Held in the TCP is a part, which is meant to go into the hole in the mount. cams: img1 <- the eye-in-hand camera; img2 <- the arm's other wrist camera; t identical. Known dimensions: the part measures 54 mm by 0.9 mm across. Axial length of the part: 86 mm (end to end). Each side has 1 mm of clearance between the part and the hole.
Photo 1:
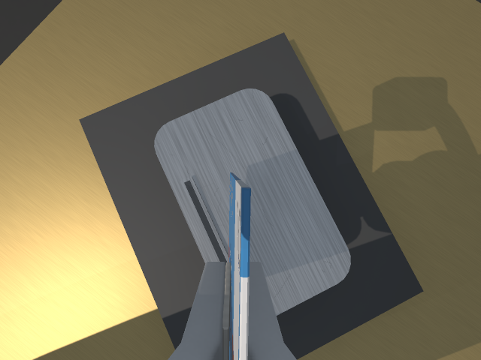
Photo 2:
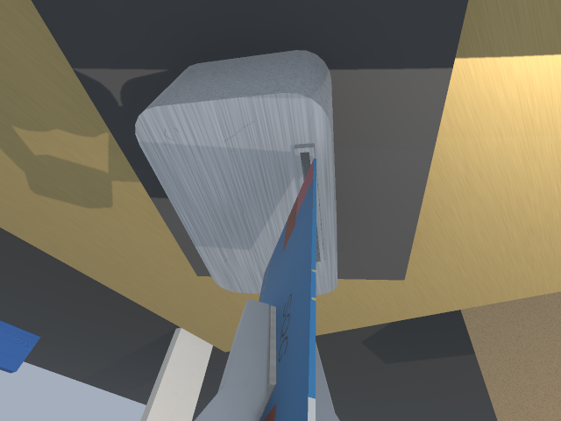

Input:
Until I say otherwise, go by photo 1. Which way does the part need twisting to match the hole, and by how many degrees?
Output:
Counterclockwise, 26°
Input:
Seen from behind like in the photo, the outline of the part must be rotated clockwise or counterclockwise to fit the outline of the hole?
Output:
counterclockwise
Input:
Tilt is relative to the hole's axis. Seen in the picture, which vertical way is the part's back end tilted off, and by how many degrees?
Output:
Down, 10°
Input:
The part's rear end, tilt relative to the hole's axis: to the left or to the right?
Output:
right
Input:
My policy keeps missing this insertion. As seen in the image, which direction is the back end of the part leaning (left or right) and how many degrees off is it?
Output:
Right, 2 degrees
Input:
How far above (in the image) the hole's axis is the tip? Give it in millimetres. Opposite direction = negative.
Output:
1.4
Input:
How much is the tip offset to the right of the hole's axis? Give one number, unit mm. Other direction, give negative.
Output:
8.8
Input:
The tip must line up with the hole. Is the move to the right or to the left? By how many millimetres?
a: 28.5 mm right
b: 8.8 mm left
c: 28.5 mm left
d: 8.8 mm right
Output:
b
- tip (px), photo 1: (230, 233)
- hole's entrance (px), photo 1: (211, 235)
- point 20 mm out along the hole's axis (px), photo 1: (206, 239)
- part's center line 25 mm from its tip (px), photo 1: (231, 251)
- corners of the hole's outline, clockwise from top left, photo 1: (184, 182), (189, 180), (240, 290), (234, 293)
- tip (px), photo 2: (286, 223)
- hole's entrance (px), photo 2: (312, 216)
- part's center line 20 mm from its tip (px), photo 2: (281, 262)
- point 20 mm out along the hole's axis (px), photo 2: (309, 259)
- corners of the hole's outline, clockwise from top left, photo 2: (299, 152), (309, 152), (320, 261), (314, 261)
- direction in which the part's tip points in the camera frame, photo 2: [0.10, -0.55, 0.83]
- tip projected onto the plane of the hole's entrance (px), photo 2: (288, 212)
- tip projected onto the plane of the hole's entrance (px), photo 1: (230, 232)
